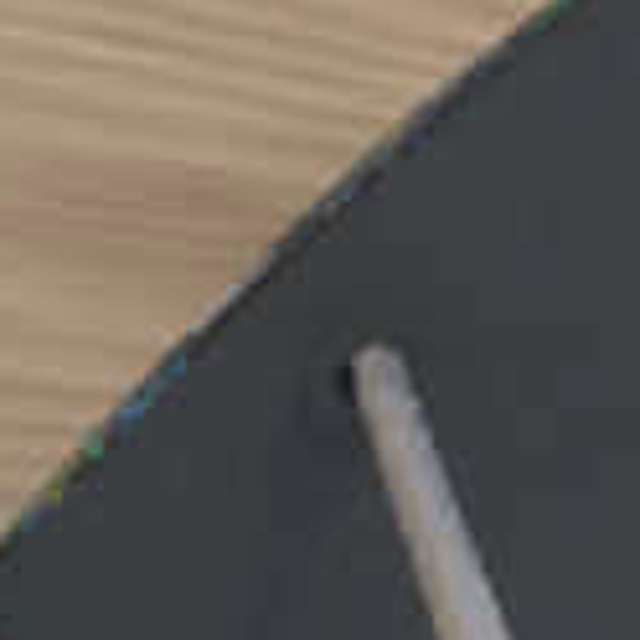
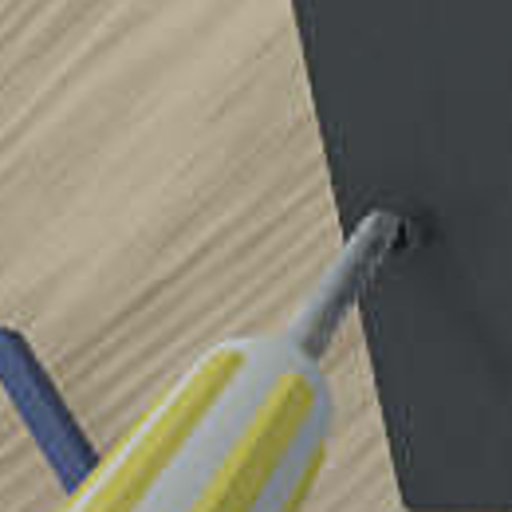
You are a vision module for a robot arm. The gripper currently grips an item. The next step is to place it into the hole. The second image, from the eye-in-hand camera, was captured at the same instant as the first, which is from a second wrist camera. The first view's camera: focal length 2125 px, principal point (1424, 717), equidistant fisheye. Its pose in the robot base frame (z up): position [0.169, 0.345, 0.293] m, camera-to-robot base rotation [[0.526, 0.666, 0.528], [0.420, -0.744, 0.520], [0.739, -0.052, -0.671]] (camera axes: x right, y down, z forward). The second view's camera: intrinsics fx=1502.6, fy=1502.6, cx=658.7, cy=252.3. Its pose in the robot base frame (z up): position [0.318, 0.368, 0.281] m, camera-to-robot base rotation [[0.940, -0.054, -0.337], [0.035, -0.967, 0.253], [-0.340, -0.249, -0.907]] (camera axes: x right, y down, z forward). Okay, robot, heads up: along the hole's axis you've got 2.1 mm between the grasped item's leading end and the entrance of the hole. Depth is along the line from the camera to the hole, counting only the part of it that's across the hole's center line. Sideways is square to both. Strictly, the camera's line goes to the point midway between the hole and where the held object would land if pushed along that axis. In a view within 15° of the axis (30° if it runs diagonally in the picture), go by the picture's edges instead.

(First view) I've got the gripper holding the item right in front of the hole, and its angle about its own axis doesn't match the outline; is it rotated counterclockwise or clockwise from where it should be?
It's rotated 9° clockwise from where it should be.
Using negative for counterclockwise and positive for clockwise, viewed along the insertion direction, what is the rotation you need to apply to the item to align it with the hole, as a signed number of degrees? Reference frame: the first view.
-9°
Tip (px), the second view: (382, 225)
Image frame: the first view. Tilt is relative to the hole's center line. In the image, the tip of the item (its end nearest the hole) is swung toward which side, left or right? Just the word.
left
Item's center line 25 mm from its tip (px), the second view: (352, 270)
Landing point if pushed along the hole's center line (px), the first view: (376, 363)
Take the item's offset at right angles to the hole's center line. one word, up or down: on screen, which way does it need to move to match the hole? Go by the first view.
down
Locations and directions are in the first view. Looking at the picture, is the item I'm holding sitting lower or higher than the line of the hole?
higher
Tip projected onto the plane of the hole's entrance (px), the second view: (388, 221)
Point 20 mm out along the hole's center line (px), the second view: (330, 276)
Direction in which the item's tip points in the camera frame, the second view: [0.00, -0.28, 0.96]
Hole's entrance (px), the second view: (392, 237)
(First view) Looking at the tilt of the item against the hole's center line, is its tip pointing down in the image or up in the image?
Up
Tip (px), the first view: (375, 367)
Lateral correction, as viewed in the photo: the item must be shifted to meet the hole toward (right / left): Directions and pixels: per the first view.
Left
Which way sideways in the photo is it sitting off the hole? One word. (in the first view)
right
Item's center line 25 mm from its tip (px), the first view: (412, 474)
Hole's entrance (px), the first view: (358, 380)
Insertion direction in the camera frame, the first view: [-0.40, -0.35, 0.85]
